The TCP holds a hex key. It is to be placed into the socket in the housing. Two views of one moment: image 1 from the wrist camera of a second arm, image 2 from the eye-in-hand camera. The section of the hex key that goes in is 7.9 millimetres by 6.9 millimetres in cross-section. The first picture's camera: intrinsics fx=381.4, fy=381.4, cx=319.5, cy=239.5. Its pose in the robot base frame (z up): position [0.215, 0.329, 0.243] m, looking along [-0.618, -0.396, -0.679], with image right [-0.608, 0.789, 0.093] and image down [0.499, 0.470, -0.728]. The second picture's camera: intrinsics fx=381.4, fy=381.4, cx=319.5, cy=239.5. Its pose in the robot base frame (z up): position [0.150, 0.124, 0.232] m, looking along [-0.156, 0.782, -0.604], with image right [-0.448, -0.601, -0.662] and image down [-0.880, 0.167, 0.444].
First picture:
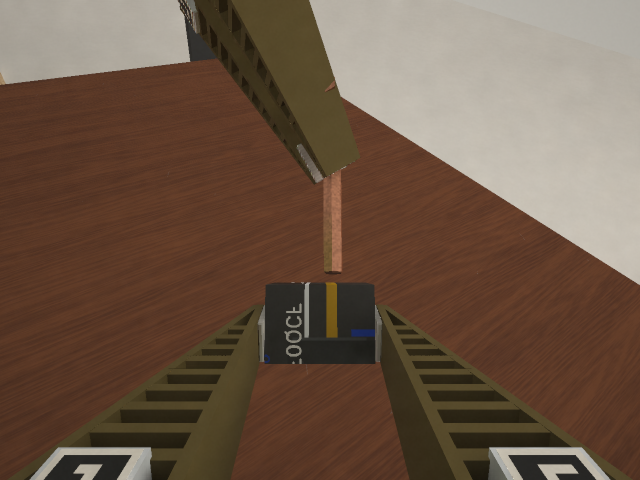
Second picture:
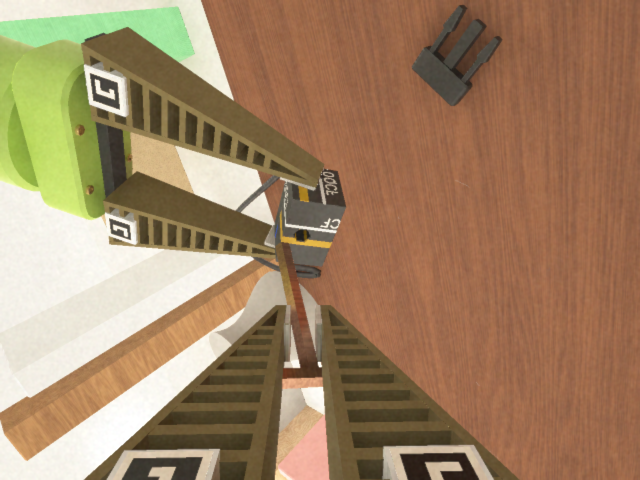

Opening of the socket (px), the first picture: (321, 283)
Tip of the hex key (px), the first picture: (333, 273)
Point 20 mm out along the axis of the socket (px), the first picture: (321, 235)
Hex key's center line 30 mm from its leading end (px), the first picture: (332, 199)
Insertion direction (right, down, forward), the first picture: [0.00, 1.00, -0.08]
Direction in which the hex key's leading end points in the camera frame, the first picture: [0.00, 0.98, -0.21]
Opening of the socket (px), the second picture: (302, 235)
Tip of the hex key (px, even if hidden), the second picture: (282, 246)
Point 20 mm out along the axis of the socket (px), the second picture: (305, 266)
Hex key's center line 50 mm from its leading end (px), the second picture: (302, 336)
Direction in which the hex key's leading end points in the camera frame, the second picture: [-0.23, -0.70, 0.67]
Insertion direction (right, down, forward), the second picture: [-0.10, -0.70, 0.71]
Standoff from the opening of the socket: 4.3 mm
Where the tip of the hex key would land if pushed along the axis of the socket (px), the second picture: (282, 240)
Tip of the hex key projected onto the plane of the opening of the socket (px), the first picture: (333, 284)
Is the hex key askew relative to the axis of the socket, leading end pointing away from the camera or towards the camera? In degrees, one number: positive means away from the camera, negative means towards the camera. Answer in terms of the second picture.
-1.9
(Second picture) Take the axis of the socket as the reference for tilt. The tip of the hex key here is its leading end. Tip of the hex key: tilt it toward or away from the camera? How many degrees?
Away, 1.9°
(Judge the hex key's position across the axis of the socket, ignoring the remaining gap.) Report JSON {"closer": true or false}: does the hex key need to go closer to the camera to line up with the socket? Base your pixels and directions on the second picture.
{"closer": true}
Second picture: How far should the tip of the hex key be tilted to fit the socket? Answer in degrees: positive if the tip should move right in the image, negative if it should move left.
+7.1°
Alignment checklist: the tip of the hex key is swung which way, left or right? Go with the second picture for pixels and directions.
left
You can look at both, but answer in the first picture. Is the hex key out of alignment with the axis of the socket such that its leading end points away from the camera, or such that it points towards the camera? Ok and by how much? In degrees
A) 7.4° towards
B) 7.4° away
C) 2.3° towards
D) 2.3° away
A
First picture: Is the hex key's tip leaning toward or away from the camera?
It's leaning toward the camera.
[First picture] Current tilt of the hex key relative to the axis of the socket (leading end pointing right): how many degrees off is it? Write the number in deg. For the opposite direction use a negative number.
0.2
